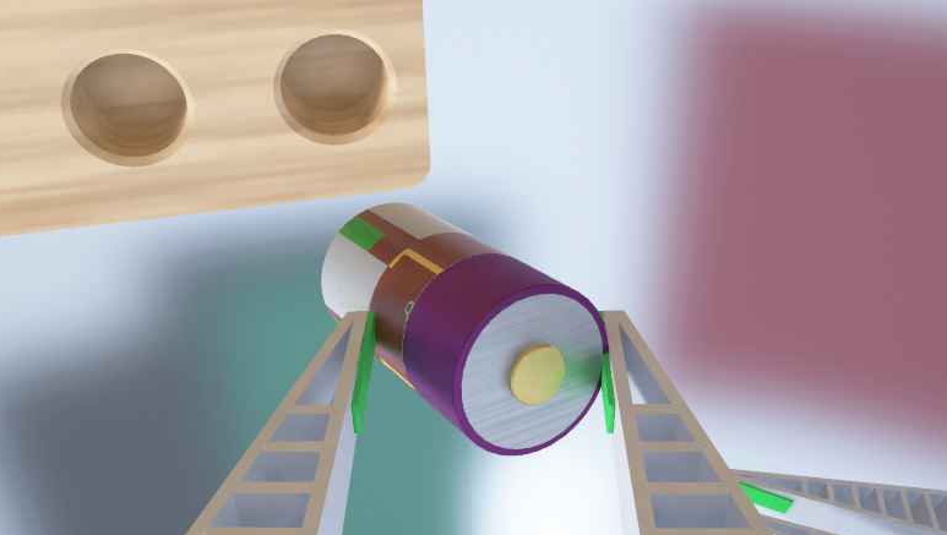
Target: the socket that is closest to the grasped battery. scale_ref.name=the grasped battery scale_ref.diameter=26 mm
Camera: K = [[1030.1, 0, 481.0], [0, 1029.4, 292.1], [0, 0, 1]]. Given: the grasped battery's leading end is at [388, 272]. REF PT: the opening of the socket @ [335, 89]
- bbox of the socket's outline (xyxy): [280, 36, 389, 138]
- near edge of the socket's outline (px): [323, 38]
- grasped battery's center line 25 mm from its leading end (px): [452, 316]
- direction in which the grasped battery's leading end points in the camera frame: [-0.49, -0.30, 0.82]
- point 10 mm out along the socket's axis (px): [339, 105]
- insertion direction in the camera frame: [-0.21, -0.55, 0.81]
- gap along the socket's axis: 88.1 mm
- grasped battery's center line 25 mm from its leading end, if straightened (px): [409, 355]
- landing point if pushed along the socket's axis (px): [340, 84]
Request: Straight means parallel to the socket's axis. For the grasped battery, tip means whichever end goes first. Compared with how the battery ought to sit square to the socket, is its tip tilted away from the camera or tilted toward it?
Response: Away from the camera
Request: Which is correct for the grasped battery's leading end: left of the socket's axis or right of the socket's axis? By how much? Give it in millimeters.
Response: 1.4 mm right
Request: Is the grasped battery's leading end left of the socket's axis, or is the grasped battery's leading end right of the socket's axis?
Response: right
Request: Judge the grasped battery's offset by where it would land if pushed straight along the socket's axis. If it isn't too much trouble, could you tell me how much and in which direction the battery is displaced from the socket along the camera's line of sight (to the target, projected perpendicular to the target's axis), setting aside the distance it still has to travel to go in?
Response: 1.0 mm toward the camera
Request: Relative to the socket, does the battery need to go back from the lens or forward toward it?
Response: Back from the lens, 1.0 mm.
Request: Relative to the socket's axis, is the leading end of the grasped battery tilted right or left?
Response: left
